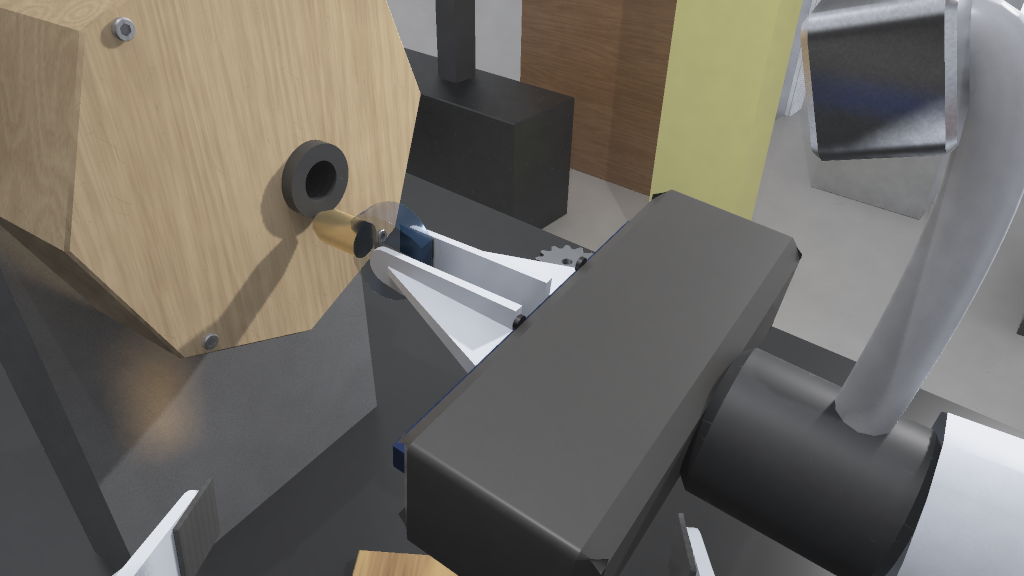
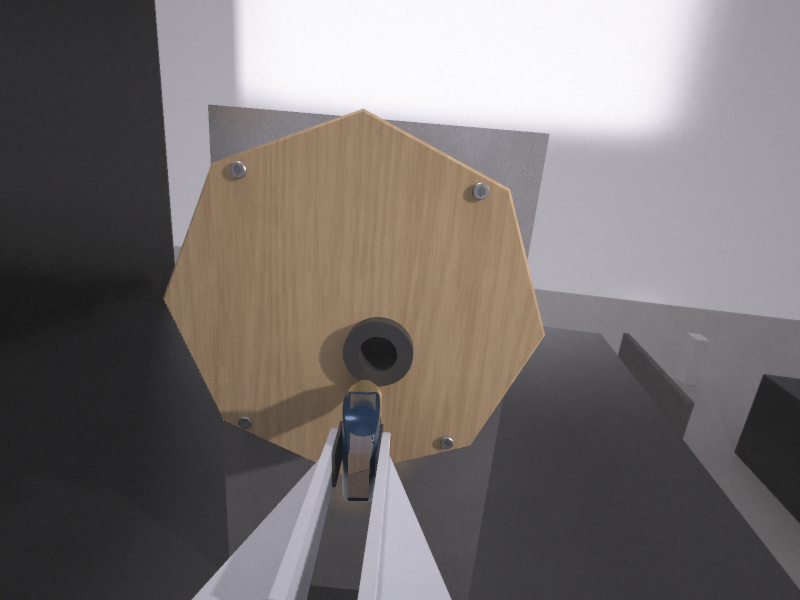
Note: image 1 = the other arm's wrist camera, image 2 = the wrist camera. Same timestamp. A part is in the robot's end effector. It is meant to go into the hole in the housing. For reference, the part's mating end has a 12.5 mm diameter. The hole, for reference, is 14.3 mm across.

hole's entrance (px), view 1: (321, 181)
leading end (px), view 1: (319, 222)
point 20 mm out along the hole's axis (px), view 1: (365, 197)
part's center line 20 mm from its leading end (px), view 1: (366, 241)
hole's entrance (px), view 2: (377, 354)
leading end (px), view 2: (365, 388)
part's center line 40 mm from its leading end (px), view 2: (359, 466)
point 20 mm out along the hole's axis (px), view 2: (371, 380)
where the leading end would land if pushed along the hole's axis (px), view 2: (365, 387)
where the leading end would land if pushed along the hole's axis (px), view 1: (318, 221)
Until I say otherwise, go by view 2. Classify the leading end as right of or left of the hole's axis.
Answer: left
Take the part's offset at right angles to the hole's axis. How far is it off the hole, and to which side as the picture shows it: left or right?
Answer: 1.6 mm to the left
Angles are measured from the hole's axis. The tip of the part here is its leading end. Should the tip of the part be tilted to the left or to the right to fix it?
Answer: The tip should be tilted to the right.
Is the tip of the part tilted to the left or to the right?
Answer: The tip is tilted to the left.
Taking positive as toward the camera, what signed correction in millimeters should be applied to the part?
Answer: +14.4 mm
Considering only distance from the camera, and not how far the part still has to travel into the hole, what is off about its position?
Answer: It is too far from the camera
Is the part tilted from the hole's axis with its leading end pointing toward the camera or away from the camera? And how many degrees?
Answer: toward, 4°
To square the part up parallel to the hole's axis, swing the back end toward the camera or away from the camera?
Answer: toward
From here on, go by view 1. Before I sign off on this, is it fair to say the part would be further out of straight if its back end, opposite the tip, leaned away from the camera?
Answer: Yes
